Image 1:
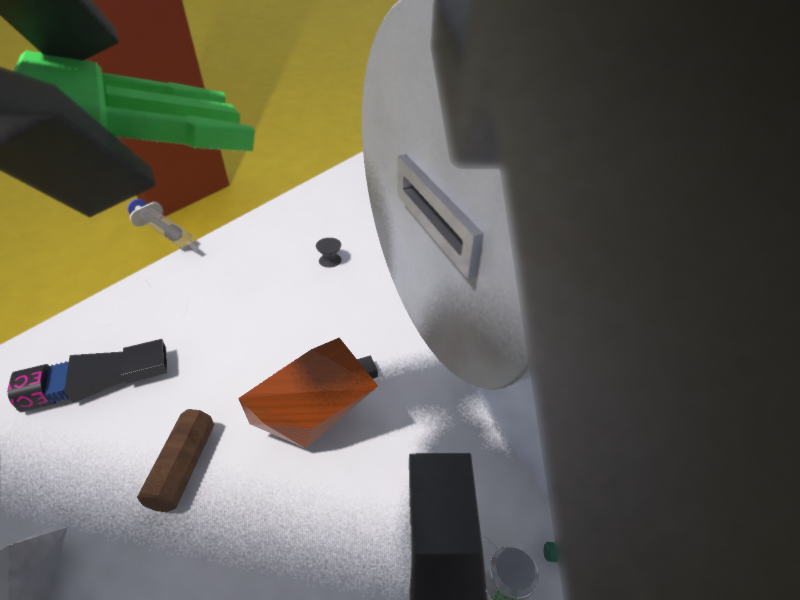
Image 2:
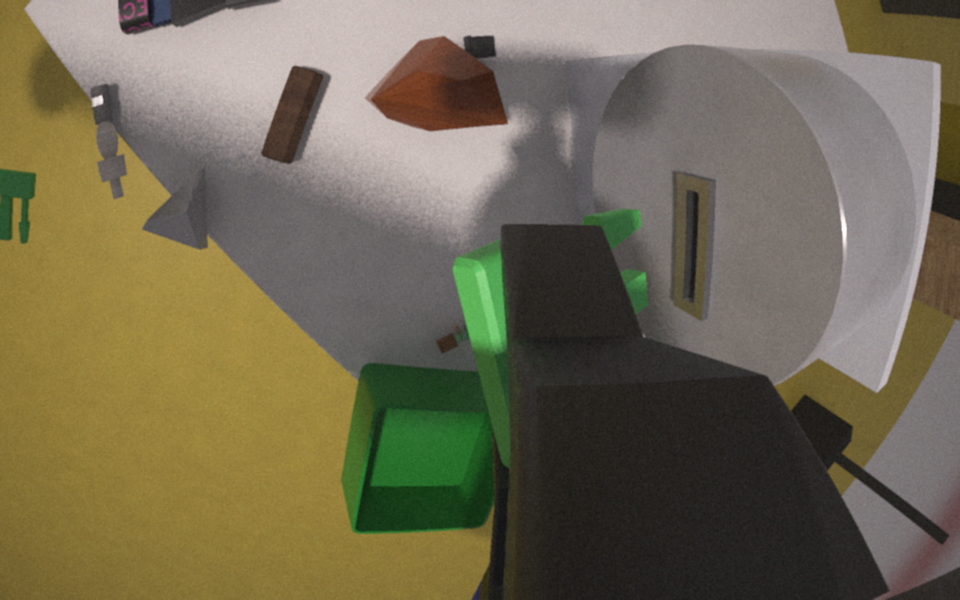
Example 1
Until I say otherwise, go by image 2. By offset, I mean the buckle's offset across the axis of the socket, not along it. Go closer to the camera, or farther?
Farther.
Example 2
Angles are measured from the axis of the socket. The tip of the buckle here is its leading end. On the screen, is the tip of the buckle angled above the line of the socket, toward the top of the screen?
Yes
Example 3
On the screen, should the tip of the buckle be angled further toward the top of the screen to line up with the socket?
No
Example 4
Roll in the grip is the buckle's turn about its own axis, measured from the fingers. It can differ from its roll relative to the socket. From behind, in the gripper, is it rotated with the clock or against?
against
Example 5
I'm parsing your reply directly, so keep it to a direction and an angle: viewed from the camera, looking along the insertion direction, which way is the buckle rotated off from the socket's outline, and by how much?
counterclockwise 6°
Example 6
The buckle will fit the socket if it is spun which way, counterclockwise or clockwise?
clockwise
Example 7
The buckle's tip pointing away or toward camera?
away
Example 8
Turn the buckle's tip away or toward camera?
toward
